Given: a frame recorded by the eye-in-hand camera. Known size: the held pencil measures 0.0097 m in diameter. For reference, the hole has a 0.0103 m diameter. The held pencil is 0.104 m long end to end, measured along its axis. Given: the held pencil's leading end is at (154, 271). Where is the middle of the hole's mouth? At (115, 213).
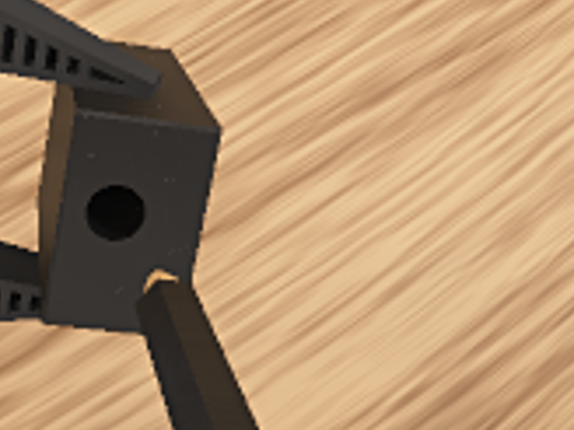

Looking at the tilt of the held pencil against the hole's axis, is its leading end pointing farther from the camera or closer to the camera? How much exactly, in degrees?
farther, 1.9°
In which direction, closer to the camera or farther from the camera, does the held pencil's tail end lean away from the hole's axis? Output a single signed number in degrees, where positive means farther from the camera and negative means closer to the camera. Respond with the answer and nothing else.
-1.9
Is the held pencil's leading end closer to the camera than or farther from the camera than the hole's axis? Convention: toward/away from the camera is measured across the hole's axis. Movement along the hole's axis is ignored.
farther
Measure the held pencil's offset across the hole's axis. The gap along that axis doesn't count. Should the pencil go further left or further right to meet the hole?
left
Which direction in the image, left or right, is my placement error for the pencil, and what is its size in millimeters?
Right, 4 mm
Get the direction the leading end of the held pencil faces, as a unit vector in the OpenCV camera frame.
[-0.13, -0.15, 0.98]
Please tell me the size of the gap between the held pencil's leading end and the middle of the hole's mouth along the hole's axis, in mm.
23 mm
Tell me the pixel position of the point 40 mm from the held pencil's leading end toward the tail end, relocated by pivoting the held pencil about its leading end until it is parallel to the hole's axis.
(197, 414)
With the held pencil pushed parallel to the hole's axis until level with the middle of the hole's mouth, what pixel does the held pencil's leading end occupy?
(138, 214)
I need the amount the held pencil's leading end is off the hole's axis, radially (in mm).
4 mm
